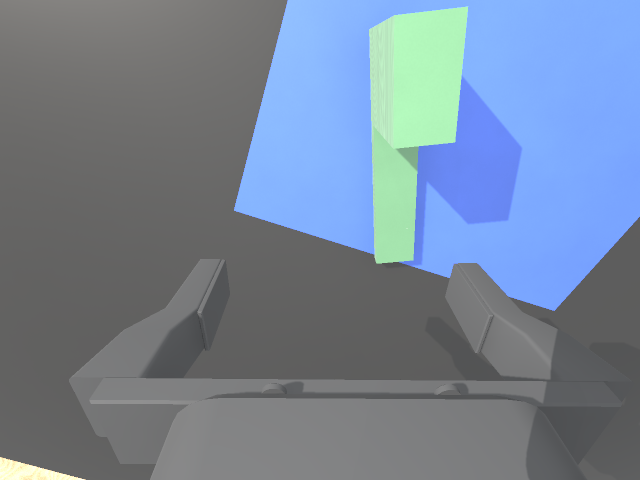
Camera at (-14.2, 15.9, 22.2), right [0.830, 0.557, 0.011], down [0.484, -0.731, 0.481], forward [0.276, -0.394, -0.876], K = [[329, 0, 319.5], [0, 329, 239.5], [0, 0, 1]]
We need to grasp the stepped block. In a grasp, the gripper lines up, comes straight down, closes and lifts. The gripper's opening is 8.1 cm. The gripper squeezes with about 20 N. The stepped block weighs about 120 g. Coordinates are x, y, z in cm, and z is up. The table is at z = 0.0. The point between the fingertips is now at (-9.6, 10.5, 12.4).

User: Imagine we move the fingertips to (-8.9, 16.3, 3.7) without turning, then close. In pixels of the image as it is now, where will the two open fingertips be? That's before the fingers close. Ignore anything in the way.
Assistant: (327, 112) and (478, 115)

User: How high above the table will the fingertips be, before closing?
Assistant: 3.7 cm

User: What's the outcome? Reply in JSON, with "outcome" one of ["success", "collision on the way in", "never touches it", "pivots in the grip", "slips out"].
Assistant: {"outcome": "success"}

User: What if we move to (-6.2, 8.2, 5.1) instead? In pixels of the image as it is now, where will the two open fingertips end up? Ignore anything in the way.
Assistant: (288, 258) and (420, 260)

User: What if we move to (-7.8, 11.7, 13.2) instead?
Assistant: (285, 288) and (519, 291)

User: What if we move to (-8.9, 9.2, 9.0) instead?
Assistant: (244, 260) and (414, 262)

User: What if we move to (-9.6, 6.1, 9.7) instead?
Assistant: (200, 307) and (366, 309)

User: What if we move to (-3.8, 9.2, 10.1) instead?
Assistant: (335, 320) and (499, 322)

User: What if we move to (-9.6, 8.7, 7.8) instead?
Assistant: (233, 248) and (392, 251)

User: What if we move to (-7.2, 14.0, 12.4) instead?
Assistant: (336, 237) and (569, 241)

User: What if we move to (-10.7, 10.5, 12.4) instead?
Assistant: (200, 263) and (427, 266)
